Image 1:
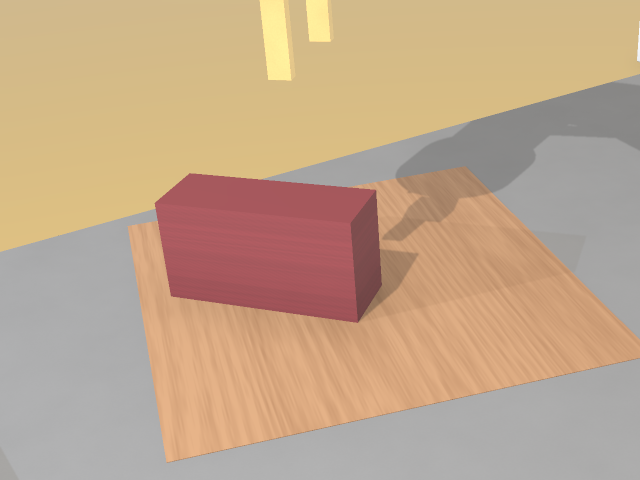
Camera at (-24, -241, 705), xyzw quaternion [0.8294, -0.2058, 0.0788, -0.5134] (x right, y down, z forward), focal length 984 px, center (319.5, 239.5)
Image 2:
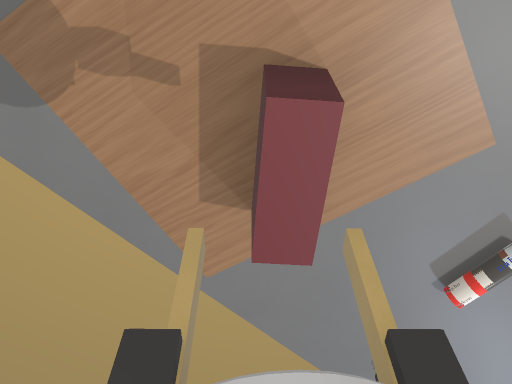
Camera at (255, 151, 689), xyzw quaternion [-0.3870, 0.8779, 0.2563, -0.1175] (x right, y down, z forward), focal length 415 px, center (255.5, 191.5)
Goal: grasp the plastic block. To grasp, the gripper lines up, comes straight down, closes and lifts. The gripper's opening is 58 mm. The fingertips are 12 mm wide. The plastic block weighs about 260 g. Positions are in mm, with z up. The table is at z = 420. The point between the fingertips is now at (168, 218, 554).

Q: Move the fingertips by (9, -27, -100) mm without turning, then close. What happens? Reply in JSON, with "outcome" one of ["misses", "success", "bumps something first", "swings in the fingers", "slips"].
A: {"outcome": "success"}

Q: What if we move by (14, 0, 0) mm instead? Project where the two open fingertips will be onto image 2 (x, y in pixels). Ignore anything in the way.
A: (179, 219) and (323, 219)

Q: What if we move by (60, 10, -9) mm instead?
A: (76, 147) and (227, 148)

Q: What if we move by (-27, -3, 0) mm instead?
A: (253, 271) and (384, 271)

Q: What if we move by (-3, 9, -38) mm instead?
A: (204, 204) and (319, 204)
